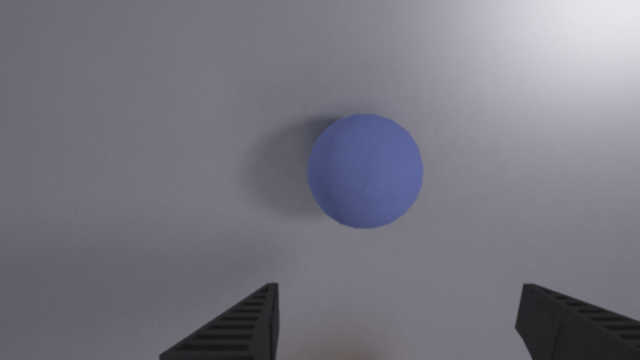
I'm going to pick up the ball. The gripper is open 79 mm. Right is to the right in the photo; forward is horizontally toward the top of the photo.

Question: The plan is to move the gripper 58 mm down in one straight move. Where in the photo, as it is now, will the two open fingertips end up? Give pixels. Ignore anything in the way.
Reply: (289, 229) and (458, 229)

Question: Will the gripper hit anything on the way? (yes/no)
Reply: no
